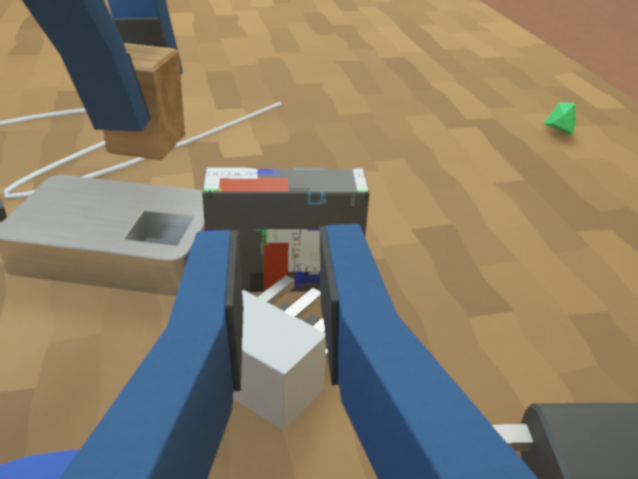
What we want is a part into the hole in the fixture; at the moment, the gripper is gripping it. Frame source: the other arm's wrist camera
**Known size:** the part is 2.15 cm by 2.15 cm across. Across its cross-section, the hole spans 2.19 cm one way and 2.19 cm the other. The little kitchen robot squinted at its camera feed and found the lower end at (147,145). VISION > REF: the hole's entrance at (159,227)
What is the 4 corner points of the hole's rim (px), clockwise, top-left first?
(143,210), (194,216), (177,245), (123,239)
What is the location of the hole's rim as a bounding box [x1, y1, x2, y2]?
[123, 210, 194, 245]
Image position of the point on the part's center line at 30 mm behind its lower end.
(137,66)
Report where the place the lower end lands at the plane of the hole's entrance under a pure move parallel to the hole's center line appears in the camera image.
(157,228)
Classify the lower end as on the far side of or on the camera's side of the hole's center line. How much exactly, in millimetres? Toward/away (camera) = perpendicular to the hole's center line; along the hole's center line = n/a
camera's side, 0.8 mm
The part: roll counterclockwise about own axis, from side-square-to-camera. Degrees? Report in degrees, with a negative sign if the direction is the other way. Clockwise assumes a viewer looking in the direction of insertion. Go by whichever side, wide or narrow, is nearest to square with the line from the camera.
-27
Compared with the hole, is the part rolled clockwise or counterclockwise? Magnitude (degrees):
clockwise, 4°
